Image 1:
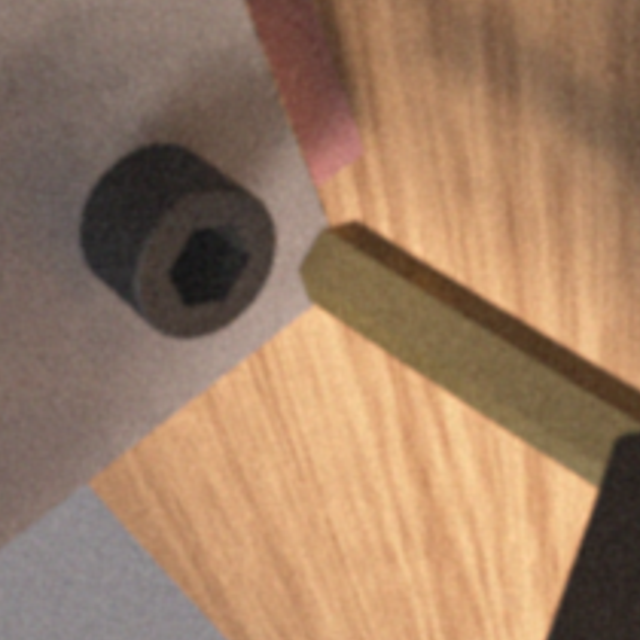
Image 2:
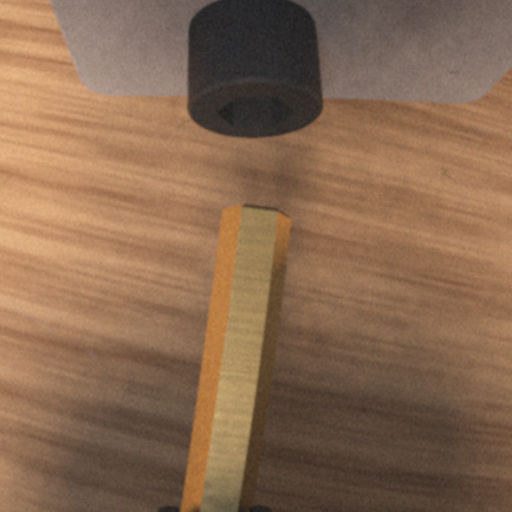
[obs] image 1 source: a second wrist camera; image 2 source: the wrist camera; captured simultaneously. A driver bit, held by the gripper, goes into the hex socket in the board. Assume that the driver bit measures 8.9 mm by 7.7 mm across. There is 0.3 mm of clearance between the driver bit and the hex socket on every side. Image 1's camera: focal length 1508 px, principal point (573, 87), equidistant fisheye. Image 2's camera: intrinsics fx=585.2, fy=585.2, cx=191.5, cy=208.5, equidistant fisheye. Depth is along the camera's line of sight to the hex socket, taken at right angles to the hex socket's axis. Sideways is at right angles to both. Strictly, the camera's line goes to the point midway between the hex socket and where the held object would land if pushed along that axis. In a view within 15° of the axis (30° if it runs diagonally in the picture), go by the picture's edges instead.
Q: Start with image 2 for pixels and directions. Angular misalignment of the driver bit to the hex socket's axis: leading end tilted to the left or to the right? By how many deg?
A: 7.8° right
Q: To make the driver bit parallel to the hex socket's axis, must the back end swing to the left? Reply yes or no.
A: No
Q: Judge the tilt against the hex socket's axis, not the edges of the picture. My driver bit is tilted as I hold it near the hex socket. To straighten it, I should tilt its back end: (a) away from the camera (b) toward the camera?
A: b
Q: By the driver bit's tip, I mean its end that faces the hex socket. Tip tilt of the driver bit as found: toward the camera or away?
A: As found, the tip is tilted 4.6° toward the camera.
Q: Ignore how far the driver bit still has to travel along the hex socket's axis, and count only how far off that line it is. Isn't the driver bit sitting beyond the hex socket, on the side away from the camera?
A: Yes
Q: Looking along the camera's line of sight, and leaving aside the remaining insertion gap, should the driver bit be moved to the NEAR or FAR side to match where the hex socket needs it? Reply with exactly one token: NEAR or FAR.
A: NEAR
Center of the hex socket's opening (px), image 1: (209, 265)
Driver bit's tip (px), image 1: (328, 257)
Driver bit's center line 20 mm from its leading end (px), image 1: (488, 359)
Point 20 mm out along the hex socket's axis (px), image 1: (331, 361)
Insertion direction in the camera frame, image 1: [-0.70, -0.34, 0.63]
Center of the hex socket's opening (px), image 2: (255, 113)
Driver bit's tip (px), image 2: (257, 210)
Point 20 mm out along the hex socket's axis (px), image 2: (259, 278)
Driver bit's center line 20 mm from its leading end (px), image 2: (237, 368)
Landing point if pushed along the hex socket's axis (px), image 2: (255, 138)
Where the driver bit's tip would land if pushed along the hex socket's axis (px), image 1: (268, 215)
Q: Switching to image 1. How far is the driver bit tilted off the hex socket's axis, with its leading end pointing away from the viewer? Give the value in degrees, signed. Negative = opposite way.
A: -8.8
